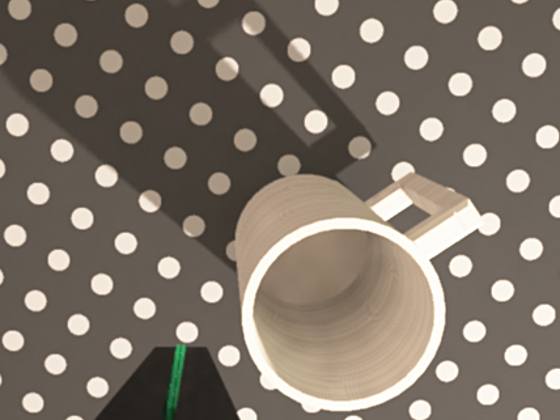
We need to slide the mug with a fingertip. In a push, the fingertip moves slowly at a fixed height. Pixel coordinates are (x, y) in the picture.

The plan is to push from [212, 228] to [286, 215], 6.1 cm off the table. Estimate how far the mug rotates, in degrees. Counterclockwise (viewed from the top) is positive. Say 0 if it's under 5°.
-21
